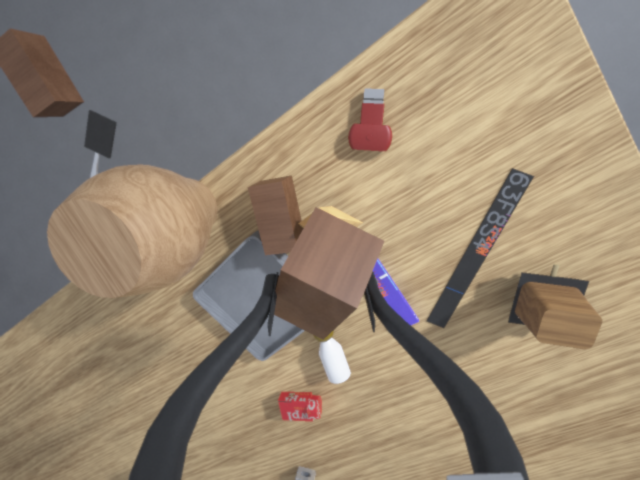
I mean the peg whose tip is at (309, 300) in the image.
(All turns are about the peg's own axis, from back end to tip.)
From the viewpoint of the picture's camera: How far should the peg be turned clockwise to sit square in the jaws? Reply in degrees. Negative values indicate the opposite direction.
-26

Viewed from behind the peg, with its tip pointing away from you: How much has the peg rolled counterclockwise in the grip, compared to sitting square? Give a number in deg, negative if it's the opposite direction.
-26
